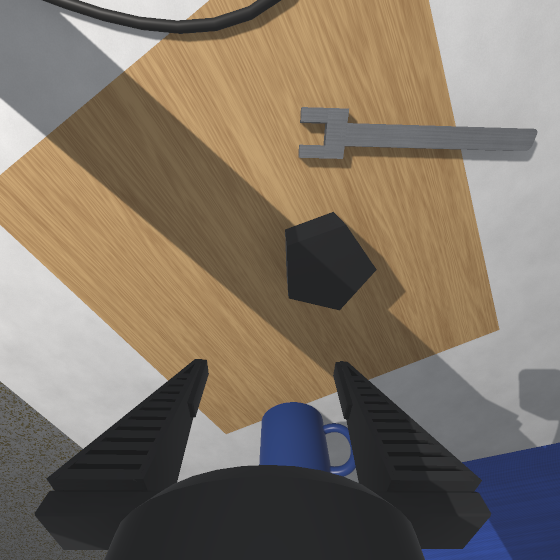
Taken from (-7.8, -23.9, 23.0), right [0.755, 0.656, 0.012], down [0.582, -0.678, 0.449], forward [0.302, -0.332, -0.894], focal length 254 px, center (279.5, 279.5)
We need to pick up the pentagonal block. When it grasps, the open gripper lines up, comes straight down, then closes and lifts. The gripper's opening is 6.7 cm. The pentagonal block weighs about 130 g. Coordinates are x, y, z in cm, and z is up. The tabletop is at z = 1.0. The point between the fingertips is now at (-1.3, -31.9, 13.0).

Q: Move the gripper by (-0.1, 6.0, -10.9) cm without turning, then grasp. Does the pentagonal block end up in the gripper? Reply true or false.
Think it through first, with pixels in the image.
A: Open fingertips: (279, 226) and (359, 229)
Their height above the table: 1.1 cm
Way in: clear.
The fingers overlap it by 3.3 cm from their tips.
Width at the pads: 5.6 cm
Once gripped, the pads press on it about 25° from head-on.
Weight: about 130 g
Center of mass: (322, 260), 2.5 cm horizontally from the middle of where it's gripped
The pads can hold that.
Answer: true

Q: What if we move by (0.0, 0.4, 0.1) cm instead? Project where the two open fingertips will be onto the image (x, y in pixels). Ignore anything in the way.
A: (212, 363) and (340, 365)

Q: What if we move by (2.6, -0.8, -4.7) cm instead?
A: (247, 341) and (337, 343)

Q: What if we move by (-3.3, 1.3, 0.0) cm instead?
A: (163, 317) and (305, 320)

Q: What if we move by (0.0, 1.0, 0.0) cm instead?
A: (219, 355) and (348, 357)
